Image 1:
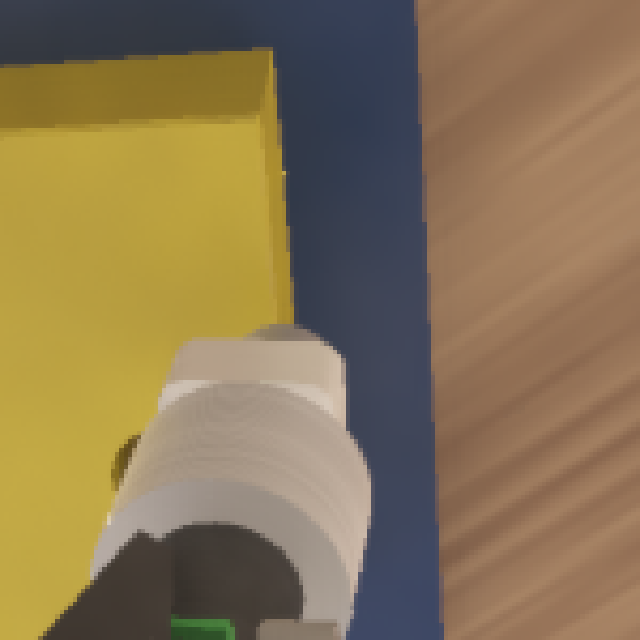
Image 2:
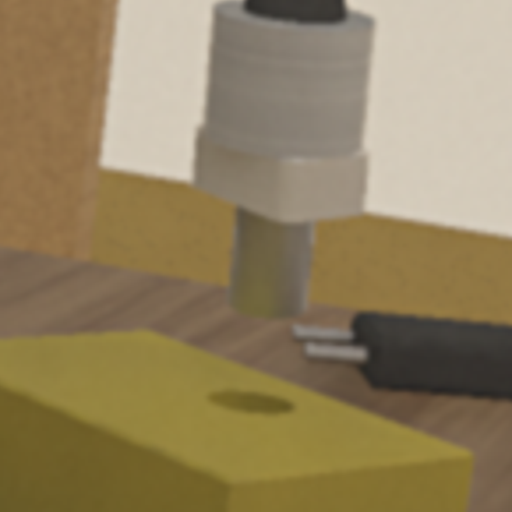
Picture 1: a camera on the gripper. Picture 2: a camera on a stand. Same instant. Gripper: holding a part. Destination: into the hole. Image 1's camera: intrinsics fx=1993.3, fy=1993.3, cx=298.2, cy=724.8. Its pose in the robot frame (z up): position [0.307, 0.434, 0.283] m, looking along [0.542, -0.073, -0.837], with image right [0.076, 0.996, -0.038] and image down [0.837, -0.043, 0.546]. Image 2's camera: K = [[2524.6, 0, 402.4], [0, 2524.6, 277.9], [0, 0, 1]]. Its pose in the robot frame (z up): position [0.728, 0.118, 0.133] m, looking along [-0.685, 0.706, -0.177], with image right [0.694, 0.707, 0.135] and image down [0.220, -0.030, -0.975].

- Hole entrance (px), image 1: [165, 478]
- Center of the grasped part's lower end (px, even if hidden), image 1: [285, 372]
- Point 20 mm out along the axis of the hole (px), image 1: [151, 546]
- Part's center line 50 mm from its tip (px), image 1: [224, 581]
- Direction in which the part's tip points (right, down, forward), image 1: [0.13, -0.59, 0.80]
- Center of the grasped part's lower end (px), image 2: [266, 307]
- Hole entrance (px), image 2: [251, 402]
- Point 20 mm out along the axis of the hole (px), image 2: [266, 285]
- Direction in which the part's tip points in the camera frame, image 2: [-0.10, 0.96, 0.28]
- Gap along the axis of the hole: 11.0 mm
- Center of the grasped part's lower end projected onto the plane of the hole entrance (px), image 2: [259, 368]
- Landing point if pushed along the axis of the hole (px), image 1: [288, 339]
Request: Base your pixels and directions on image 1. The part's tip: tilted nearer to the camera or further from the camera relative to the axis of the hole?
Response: Nearer
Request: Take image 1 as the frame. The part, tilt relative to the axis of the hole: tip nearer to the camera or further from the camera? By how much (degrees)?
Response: Nearer, 4°
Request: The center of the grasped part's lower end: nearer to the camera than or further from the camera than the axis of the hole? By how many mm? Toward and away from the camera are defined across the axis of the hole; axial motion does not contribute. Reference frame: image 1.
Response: Nearer, 23.2 mm
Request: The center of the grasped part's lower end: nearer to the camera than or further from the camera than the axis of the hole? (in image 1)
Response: Nearer
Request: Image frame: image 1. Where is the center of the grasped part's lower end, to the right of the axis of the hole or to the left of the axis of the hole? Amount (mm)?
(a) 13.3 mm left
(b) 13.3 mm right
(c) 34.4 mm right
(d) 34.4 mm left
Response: b
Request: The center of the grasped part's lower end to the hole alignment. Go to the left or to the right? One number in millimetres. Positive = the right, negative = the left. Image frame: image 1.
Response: -13.3
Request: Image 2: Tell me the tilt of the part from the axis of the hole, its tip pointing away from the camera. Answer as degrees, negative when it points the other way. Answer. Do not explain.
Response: 6
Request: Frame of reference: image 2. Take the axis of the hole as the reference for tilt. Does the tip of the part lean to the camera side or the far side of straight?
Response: It leans to the far side, by 6°.
